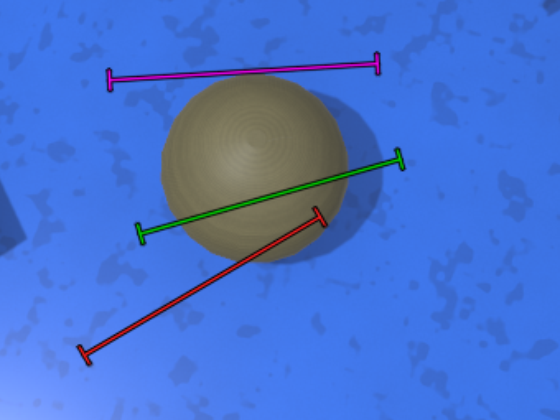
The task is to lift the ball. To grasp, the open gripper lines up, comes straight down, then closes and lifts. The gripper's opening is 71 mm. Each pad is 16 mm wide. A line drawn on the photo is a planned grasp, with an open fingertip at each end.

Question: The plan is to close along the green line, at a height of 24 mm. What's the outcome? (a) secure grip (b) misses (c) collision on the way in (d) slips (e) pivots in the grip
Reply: a
